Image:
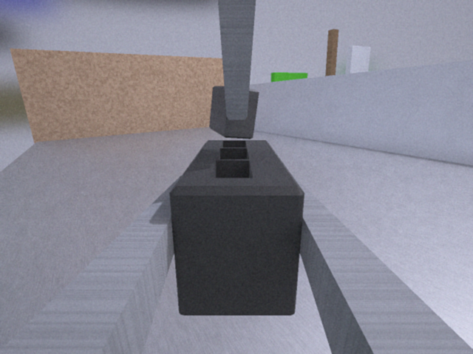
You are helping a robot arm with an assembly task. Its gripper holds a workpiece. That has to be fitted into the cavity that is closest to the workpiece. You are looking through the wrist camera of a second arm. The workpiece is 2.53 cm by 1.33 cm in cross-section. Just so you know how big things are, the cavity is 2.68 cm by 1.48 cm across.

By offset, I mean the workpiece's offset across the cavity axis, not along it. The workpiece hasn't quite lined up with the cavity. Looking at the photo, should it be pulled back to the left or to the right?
It should be pulled back to the right.
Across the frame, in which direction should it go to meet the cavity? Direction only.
right
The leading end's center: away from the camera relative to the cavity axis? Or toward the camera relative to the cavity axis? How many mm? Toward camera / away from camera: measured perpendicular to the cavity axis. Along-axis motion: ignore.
Unclear from this view: somewhere between 9.0 mm toward and 2.0 mm away. A closer look or another angle would help.
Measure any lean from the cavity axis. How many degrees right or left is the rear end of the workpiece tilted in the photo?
7° right.
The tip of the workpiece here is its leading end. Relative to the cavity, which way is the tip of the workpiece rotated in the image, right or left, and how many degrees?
Left, 7 degrees
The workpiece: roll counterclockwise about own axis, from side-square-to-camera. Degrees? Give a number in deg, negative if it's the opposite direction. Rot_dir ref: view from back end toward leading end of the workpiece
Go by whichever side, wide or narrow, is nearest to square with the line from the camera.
20
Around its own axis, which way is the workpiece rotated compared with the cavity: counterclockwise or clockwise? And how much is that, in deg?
20° counterclockwise
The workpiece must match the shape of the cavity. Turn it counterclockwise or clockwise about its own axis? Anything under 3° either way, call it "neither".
Clockwise
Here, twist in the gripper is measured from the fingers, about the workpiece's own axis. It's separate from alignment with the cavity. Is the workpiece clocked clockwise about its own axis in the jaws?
No
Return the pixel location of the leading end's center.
[229, 133]
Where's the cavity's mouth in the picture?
[233, 153]
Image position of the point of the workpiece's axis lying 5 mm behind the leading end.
[230, 123]
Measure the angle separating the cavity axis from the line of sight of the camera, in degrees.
78
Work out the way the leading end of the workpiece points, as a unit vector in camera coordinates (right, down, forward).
[-0.12, 0.95, 0.29]
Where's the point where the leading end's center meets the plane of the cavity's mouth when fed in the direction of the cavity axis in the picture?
[229, 154]
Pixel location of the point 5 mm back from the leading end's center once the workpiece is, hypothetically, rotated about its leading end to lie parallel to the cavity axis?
[229, 123]
